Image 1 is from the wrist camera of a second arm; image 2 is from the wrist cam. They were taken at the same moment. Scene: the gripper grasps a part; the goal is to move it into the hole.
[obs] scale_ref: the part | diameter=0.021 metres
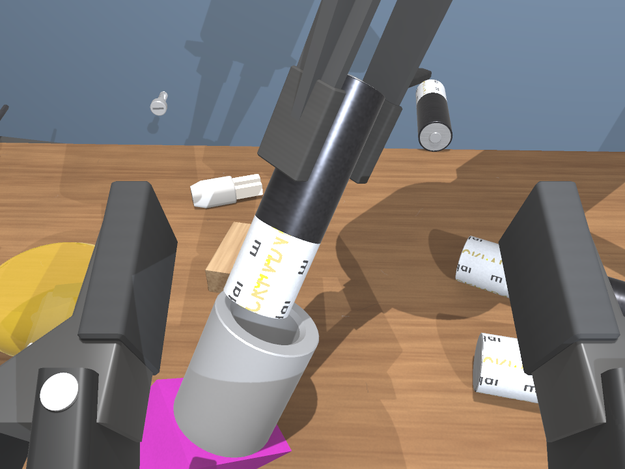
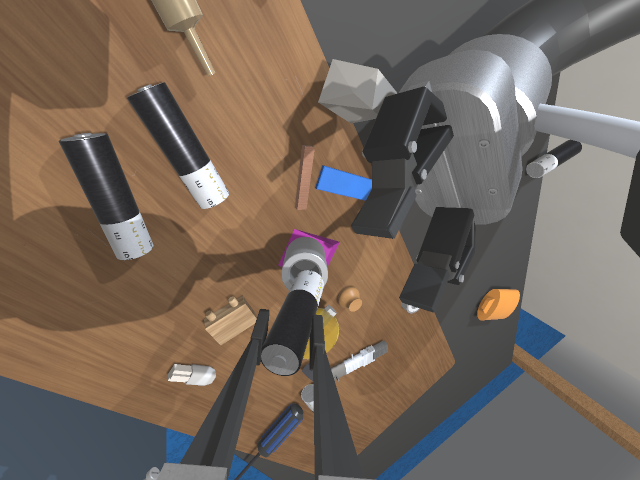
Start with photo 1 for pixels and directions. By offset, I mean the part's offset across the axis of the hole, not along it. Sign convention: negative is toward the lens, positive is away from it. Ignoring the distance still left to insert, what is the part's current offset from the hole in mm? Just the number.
-1
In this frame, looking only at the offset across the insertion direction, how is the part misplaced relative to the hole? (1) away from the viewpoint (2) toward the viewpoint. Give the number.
2
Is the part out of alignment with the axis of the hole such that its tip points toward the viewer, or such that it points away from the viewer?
toward
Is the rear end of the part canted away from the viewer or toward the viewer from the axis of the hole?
away
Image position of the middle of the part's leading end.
x=255, y=302
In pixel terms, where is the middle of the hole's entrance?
x=268, y=317
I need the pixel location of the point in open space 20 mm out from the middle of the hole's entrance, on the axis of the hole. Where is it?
x=293, y=263
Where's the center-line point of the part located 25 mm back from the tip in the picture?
x=288, y=226
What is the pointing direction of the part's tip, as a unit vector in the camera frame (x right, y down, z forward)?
[-0.40, 0.91, 0.13]
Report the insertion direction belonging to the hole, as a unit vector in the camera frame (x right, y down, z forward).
[-0.39, 0.84, 0.36]
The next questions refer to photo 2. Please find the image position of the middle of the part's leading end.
x=309, y=282
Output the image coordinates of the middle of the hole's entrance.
x=304, y=275
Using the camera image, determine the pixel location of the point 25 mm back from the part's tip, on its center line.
x=301, y=304
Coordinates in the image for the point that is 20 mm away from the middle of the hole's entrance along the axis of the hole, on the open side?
x=304, y=287
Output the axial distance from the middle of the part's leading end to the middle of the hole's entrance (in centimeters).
0.4
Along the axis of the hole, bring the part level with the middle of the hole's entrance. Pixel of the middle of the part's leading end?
x=309, y=280
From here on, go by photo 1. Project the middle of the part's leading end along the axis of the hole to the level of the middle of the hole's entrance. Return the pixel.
x=251, y=312
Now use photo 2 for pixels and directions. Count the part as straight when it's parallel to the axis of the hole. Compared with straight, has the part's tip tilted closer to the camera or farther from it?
Closer to the camera.
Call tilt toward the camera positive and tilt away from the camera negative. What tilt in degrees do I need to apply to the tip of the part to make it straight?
-7°
